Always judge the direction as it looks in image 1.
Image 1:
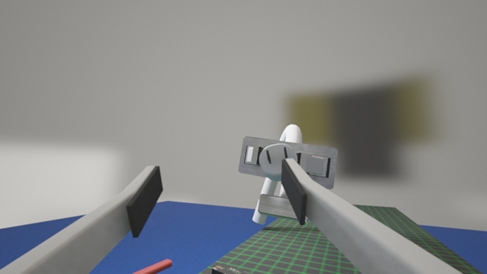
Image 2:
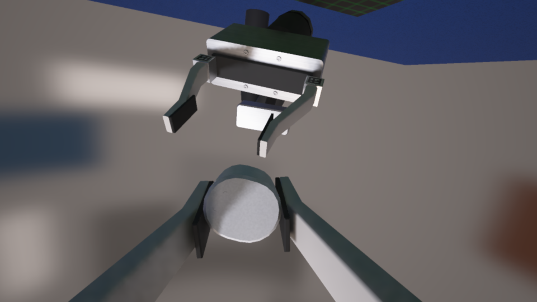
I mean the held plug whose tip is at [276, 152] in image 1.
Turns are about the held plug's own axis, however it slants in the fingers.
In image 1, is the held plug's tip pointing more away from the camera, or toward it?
Toward
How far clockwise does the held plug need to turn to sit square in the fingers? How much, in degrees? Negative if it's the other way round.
19.4
